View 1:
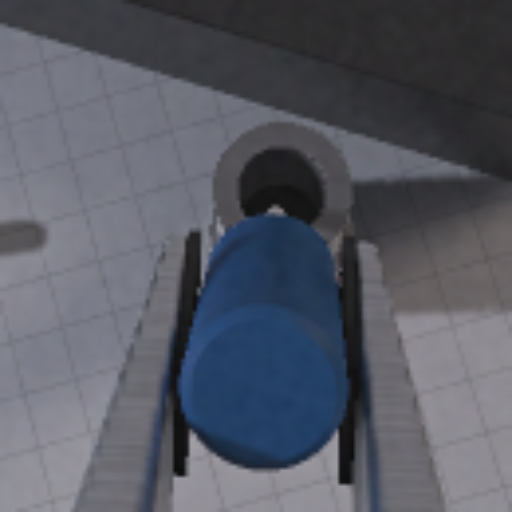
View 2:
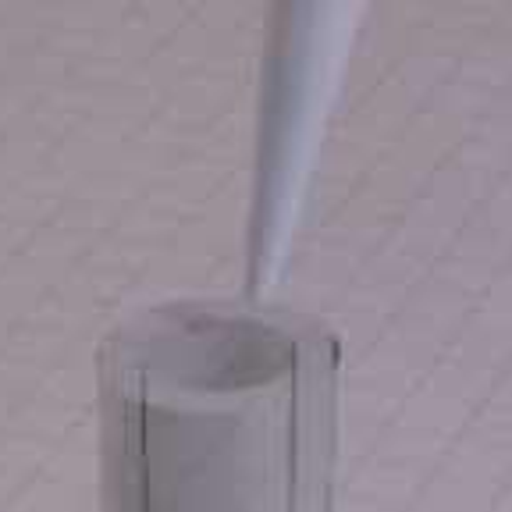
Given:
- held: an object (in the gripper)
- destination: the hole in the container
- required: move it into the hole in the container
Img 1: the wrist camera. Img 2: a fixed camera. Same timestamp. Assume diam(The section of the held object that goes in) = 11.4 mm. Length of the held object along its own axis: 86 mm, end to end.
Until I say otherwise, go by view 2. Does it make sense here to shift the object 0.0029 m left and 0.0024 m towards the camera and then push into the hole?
No. Tilt the object's top 11° left and 12° towards the camera, pivoting on its tip. Then make that move, and slide it straight in.
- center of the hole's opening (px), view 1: (282, 190)
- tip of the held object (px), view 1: (276, 215)
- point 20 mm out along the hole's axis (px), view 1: (283, 170)
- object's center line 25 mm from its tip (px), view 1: (273, 252)
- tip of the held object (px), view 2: (257, 297)
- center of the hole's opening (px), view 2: (218, 353)
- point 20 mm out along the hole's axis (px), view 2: (218, 94)
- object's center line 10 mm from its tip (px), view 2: (283, 162)
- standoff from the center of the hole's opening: 0.0033 m
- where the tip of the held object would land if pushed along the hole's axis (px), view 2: (256, 338)
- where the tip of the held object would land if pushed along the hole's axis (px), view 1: (276, 218)
